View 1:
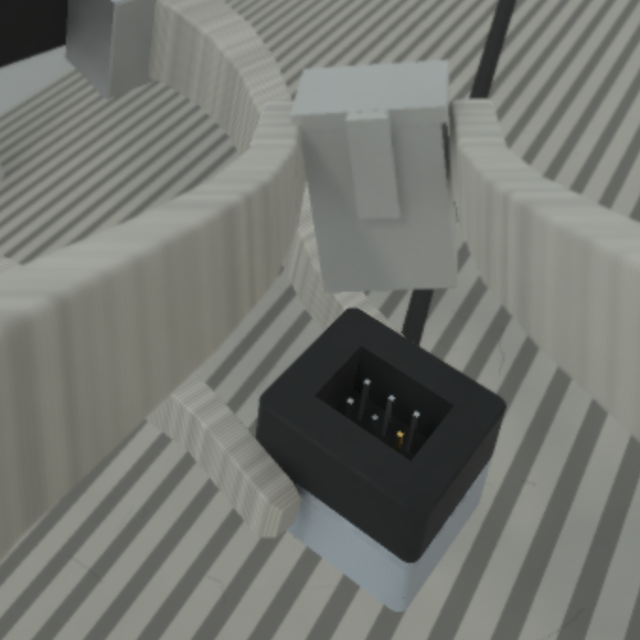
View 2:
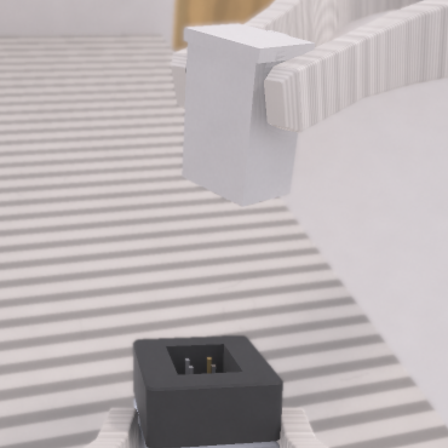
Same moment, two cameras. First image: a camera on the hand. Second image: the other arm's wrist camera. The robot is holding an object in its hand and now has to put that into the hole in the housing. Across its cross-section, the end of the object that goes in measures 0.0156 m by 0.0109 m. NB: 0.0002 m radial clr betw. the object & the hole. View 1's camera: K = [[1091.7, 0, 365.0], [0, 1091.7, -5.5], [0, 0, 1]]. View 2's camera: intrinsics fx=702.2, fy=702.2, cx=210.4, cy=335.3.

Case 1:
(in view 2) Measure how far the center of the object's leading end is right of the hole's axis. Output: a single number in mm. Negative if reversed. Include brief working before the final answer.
Tip at x=235, y=186, hole at x=202, y=358
Gap along the axis ≈ 30.6 mm
Pushed straight in, it lands at x=230, y=357
Its miss has a component of 27.8 px right
Scale that way ≈ 5.49 px/mm
Offset = 27.8 / 5.49 = 5.1 mm
Answer: +5.1
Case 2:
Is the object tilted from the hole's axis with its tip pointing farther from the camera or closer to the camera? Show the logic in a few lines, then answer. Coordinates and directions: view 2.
If it were straight, the object would be seen about 85° from end-on
It's seen about 70° from end-on
Its tail end leans 85 - 70 = 15° closer to the camera, so its tip points farther from the camera
Answer: Farther
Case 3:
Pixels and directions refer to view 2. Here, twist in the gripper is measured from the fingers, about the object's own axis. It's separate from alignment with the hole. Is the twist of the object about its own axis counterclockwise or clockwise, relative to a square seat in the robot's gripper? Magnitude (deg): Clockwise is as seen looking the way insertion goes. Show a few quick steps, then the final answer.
Across its tip, its midline runs from x=210, y=192 to x=258, y=180
Square in the fingers, that would run from x=212, y=193 to x=256, y=179
So it's rolled about 4° clockwise
Answer: Clockwise, 4 deg
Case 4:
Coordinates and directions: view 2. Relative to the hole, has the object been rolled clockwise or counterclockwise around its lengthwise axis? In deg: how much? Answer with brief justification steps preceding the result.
Across its tip, its midline runs from x=210, y=192 to x=258, y=180
Matched to the hole, that would run from x=203, y=186 to x=266, y=186
So it's rolled about 30° counterclockwise
Answer: Counterclockwise, 30 deg
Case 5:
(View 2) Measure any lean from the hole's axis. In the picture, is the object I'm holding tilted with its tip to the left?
Yes
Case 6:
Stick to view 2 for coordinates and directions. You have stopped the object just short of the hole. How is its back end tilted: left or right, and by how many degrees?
Right, 3°
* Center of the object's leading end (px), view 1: x=393, y=263
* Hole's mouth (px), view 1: x=384, y=400
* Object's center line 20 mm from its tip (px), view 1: x=375, y=118
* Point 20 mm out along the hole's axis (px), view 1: x=404, y=299
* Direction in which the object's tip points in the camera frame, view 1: [0.11, 0.92, 0.37]
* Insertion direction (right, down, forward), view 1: [-0.12, 0.85, 0.52]
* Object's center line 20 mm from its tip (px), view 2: x=245, y=63
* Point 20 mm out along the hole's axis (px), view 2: x=204, y=249
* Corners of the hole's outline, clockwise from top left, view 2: x=165, y=346, x=223, y=344, x=243, y=371, x=177, y=374
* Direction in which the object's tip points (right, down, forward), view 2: [-0.06, 0.84, 0.54]
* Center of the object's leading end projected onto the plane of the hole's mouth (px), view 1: x=363, y=425
